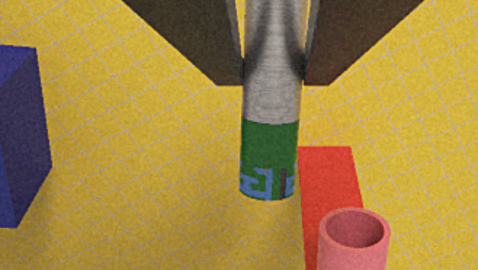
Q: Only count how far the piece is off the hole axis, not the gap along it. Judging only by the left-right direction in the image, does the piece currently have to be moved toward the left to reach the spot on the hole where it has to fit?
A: No

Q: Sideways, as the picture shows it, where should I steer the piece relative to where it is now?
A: Further right

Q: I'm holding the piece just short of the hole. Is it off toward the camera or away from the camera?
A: It's off away from the camera.

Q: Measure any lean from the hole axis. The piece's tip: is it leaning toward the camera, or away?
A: toward

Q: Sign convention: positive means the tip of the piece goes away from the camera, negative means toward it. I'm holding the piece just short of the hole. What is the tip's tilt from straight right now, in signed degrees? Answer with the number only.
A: -12

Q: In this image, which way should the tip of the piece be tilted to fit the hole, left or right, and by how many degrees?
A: Right, 2 degrees

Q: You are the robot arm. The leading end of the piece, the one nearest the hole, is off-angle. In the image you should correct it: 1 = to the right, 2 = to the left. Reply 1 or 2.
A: 1

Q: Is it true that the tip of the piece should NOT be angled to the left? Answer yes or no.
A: yes
